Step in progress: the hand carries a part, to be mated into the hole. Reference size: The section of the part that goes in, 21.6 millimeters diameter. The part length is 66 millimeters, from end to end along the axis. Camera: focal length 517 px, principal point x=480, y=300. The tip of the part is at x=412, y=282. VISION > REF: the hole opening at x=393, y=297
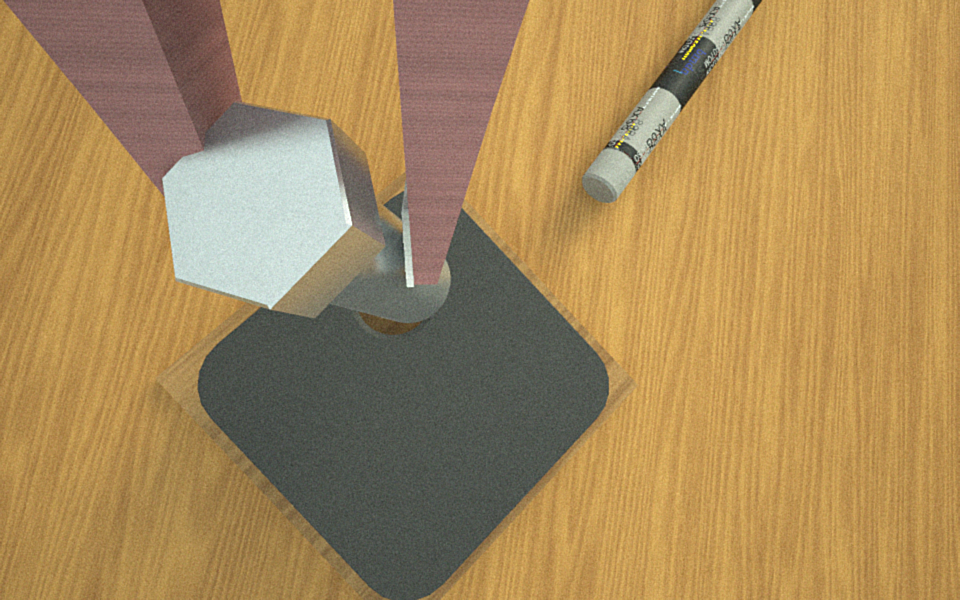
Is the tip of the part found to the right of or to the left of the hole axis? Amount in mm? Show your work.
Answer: Lower end at x=412, y=282, hole at x=393, y=297
Gap along the axis ≈ 28.4 mm
Pushed straight in, it lands at x=409, y=298
Its miss has a component of 15.9 px to the right
Scale that way ≈ 3.24 px/mm
Offset = 15.9 / 3.24 = 4.9 mm
Answer: 4.9 mm right
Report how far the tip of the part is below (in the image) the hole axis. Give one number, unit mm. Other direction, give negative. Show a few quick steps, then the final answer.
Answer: Lower end at x=412, y=282, hole at x=393, y=297
Gap along the axis ≈ 28.4 mm
Pushed straight in, it lands at x=409, y=298
Its miss has a component of 0.1 px toward the bottom of the picture
Scale that way ≈ 3.17 px/mm
Offset = 0.1 / 3.17 = 0.0 mm
Answer: 0.0
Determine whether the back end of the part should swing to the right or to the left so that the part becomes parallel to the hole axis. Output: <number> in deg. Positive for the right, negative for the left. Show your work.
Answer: Lower end at x=412, y=282
50 mm back along its center line: x=312, y=231
If it were straight, that would be at x=422, y=230
The difference has a component of 111.7 px to the left
At about 6.18 px/mm, that's 111.7 / 6.18 = 18.1 mm
Its back end leans asin(18.1 / 50) = 21° that way, so its lower end points to the right
Answer: 21
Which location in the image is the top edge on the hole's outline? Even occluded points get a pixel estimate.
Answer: x=394, y=261
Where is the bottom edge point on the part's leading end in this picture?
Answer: x=411, y=316
